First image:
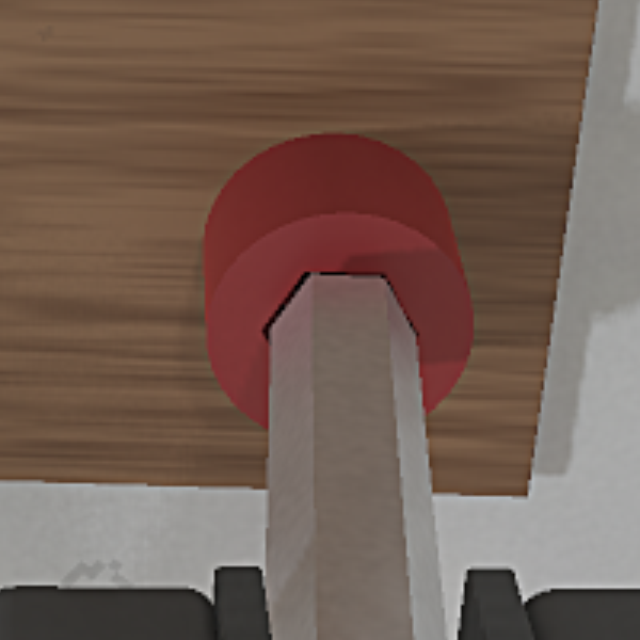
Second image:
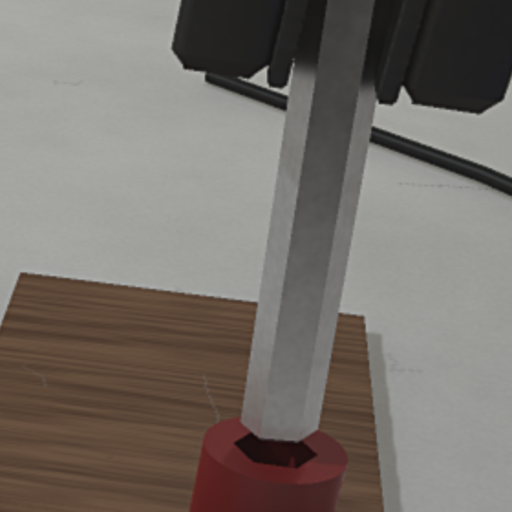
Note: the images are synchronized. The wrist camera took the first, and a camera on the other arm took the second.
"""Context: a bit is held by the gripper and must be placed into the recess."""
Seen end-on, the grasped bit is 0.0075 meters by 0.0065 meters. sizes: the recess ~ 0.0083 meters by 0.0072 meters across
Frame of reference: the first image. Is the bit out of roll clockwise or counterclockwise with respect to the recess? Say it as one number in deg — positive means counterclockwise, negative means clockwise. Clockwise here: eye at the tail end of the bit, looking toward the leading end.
0
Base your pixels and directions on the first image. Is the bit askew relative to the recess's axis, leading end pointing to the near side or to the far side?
far side
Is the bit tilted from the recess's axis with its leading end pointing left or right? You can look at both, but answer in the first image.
right
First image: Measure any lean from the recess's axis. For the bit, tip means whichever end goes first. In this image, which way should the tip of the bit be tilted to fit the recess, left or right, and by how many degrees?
Left, 3 degrees
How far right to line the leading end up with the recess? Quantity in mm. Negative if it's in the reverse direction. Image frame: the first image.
-0.2
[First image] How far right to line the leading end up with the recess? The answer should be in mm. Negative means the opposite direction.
-0.2
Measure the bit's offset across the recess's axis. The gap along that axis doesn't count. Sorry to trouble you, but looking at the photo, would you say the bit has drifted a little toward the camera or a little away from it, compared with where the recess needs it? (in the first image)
toward
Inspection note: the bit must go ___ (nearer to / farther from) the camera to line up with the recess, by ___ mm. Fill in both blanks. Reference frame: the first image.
Farther from, 1.2 mm
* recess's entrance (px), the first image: [339, 332]
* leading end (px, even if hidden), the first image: [342, 327]
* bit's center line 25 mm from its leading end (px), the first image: [354, 605]
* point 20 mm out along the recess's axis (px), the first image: [371, 552]
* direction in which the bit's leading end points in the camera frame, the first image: [0.09, -0.47, 0.88]
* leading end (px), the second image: [278, 429]
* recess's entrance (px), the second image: [275, 448]
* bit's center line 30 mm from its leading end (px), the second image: [329, 119]
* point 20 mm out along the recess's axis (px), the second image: [320, 254]
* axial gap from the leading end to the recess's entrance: 1.5 mm
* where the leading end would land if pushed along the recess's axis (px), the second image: [275, 443]
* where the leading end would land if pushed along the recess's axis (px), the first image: [340, 313]
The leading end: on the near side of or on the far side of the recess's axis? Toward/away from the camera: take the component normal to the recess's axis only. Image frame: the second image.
far side
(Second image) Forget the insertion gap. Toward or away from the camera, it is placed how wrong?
Too far away from the camera
